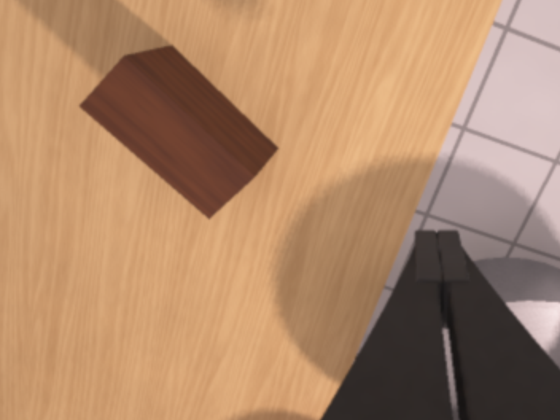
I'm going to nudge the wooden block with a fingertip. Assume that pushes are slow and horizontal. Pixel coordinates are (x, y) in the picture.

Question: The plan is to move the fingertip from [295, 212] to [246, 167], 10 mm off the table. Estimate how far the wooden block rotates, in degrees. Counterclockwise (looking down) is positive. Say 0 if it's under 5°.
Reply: 0
